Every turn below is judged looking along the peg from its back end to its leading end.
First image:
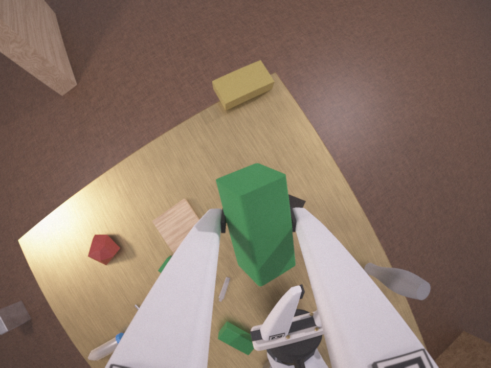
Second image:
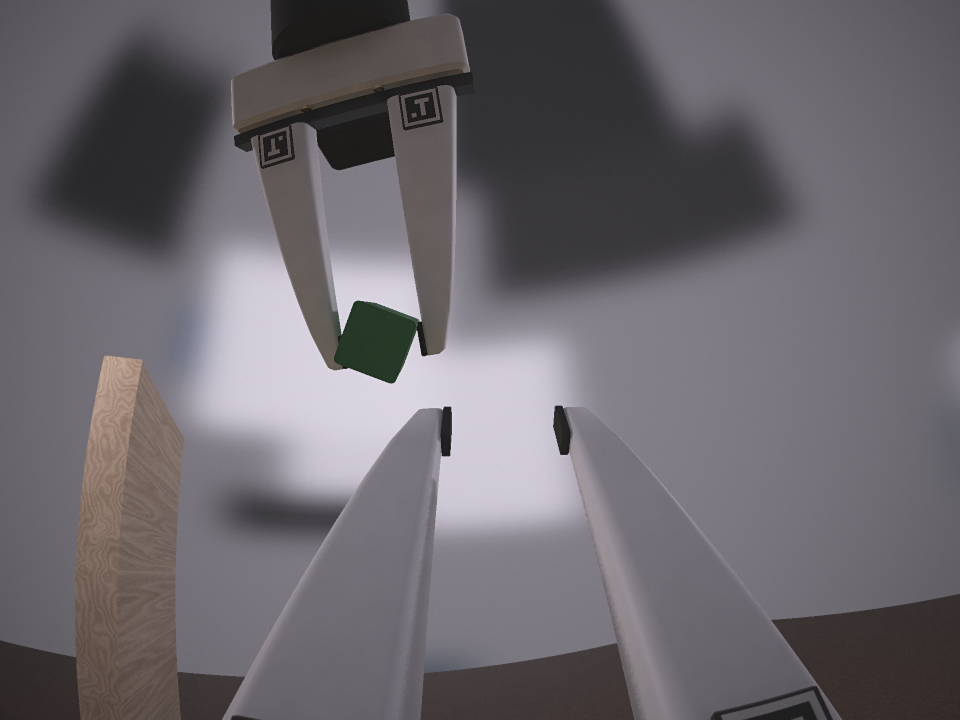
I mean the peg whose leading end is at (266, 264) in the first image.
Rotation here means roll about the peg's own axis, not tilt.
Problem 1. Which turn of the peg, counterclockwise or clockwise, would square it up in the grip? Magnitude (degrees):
31 degrees clockwise
